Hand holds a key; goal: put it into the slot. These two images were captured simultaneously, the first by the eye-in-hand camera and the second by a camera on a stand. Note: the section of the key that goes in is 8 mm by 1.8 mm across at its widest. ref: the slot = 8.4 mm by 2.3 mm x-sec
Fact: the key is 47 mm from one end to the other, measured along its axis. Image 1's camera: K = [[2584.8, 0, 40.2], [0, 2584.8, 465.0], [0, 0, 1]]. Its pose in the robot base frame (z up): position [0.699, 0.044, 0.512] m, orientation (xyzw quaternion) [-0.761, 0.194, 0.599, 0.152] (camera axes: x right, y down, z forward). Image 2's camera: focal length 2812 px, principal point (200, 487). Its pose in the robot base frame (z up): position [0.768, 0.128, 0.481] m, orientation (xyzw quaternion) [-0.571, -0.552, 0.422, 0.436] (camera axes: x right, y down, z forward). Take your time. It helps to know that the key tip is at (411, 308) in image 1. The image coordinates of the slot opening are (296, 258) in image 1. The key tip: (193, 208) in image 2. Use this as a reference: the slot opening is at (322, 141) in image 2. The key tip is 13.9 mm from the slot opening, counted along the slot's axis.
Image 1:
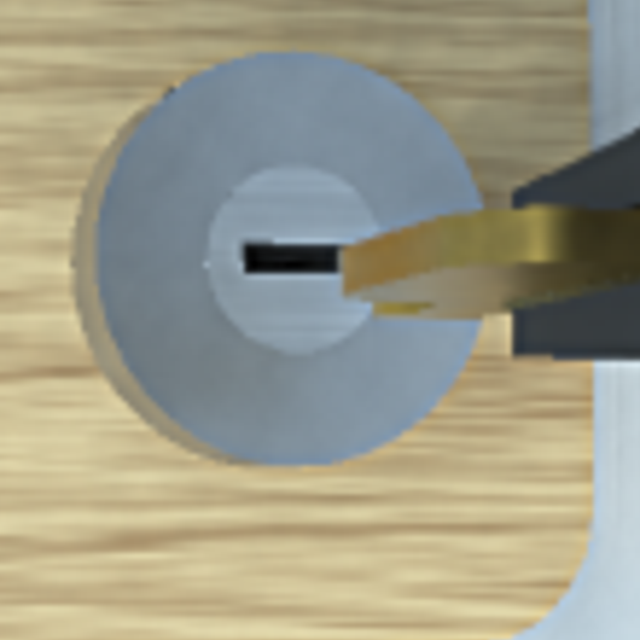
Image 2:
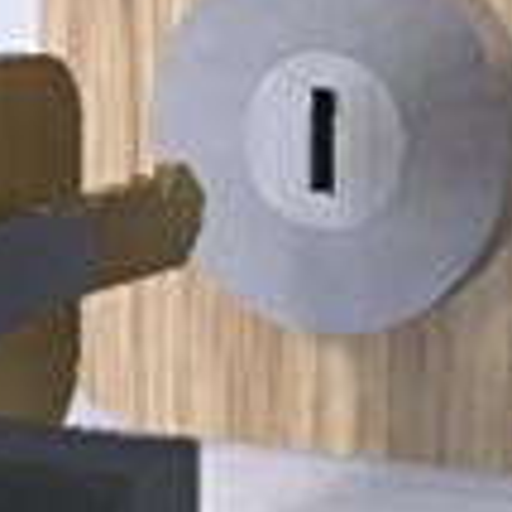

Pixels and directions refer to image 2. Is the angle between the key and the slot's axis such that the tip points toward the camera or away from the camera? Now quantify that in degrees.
1° away
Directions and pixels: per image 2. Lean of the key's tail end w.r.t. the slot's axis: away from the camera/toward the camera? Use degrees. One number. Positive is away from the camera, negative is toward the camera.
-1
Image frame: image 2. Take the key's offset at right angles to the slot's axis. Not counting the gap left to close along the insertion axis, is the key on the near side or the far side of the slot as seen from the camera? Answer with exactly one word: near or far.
far
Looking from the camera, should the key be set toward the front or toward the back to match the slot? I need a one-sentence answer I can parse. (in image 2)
It should be set toward the front.
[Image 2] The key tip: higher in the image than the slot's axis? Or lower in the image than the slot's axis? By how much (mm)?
1.7 mm lower
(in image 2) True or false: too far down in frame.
True
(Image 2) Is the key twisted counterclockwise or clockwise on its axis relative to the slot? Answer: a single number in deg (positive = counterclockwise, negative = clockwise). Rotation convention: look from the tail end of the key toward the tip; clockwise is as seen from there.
-1
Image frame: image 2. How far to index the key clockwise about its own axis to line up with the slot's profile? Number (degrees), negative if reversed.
-1
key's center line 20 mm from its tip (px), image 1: (519, 283)
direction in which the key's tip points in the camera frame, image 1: [-0.20, 0.02, 0.98]
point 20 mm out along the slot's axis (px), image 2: (215, 177)
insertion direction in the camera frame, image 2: [0.43, -0.24, 0.87]
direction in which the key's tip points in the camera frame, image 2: [0.44, -0.20, 0.88]
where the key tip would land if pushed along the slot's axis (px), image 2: (268, 181)
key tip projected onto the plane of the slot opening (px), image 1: (341, 322)
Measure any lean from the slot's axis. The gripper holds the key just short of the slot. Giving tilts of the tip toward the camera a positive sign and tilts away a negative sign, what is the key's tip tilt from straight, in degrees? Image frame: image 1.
-2°
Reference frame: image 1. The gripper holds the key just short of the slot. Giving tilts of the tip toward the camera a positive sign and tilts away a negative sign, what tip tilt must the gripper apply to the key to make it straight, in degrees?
+2°
